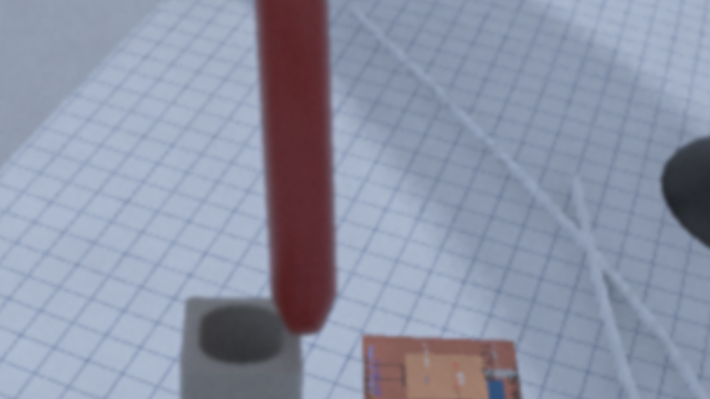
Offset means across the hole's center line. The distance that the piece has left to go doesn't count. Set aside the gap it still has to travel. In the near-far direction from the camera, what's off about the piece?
It's too far from the camera.

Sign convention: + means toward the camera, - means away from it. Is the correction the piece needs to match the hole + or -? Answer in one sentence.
The correction is +.

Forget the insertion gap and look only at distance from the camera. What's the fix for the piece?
Move it toward the camera.

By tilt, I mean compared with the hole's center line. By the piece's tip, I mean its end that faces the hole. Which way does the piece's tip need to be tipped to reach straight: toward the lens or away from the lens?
Toward the lens, by 4°.

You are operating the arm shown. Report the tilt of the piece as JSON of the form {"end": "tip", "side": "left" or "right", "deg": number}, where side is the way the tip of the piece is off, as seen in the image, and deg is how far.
{"end": "tip", "side": "right", "deg": 4}

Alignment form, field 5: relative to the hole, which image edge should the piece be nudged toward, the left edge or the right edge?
Left edge
